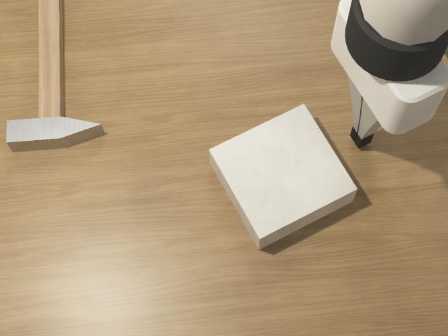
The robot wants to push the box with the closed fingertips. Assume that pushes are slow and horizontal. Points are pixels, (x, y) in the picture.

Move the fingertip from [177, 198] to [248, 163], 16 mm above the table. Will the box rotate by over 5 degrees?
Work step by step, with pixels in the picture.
In the picture, it goes mostly right.
The center of mass is at [281, 175].
The push's line passes above the center of mass.
Pushing right, above the center of mass, turns it clockwise.
Answer: Yes.
